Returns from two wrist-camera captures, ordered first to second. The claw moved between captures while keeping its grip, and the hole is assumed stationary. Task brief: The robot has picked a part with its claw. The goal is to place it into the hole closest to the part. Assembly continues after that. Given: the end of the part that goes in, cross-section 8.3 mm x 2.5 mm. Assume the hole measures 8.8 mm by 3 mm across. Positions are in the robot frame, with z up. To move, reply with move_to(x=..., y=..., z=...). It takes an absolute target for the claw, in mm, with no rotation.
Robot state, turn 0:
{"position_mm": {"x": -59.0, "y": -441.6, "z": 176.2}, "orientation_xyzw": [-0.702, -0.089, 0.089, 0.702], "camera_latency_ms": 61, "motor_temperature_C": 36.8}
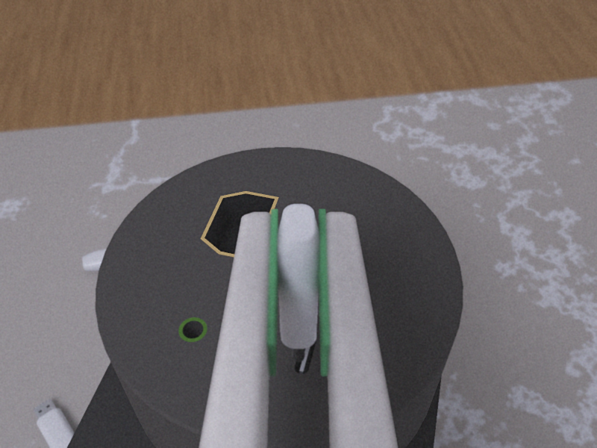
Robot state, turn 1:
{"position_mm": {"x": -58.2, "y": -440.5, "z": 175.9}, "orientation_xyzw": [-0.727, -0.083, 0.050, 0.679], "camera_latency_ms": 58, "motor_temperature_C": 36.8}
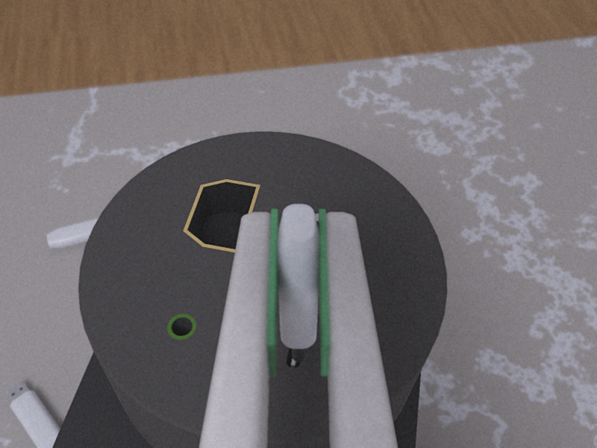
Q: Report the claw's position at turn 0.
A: {"x": -59.0, "y": -441.6, "z": 176.2}
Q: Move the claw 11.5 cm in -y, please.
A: move_to(x=-58.2, y=-555.5, z=175.9)
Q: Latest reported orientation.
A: [-0.727, -0.083, 0.050, 0.679]
